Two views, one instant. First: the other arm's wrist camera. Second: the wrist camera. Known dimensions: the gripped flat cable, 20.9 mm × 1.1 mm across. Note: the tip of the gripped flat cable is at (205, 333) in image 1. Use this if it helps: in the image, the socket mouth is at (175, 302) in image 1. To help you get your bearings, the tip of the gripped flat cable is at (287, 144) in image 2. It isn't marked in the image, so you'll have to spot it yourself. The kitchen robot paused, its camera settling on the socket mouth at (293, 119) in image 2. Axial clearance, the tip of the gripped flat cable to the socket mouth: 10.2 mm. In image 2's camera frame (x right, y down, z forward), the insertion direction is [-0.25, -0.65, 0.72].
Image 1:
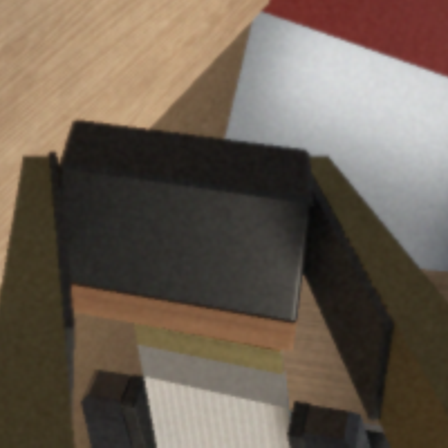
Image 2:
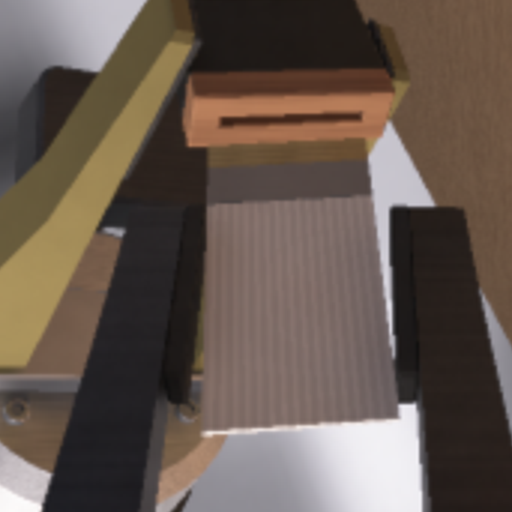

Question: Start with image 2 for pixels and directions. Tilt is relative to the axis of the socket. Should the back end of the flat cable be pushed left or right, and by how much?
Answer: Right, 10.4°

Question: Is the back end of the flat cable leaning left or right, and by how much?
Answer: Left, 10.4°

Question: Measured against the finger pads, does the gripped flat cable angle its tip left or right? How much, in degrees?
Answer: 4.1 degrees left

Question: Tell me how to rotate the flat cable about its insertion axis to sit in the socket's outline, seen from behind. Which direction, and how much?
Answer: Clockwise, 11.1 degrees

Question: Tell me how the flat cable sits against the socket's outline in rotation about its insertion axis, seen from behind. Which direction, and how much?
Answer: Counterclockwise, 11.1 degrees

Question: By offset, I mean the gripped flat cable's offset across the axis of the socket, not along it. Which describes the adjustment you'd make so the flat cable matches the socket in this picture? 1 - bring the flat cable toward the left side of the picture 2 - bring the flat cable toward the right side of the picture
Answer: 2

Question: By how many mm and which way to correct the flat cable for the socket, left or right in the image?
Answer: 1.8 mm right

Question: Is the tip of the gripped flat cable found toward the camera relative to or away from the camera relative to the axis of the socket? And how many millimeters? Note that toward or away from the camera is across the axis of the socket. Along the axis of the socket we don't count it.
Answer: 6.4 mm toward

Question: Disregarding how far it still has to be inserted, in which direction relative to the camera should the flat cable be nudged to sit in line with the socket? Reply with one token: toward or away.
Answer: away

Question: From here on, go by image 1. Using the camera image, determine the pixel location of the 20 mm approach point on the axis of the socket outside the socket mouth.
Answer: (169, 409)

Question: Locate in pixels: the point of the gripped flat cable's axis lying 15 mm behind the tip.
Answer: (217, 415)

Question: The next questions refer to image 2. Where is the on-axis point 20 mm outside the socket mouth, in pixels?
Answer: (327, 224)

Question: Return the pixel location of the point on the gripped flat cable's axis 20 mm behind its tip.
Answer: (293, 266)

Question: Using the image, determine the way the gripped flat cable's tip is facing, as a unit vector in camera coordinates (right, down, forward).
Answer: [-0.07, -0.68, 0.73]

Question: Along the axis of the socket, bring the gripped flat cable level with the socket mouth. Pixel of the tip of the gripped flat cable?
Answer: (271, 93)

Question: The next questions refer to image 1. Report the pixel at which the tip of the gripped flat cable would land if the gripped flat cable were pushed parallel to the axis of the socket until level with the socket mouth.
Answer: (209, 278)

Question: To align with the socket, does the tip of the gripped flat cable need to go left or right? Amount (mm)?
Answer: 4.2 mm left

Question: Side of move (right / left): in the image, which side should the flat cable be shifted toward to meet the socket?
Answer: Left
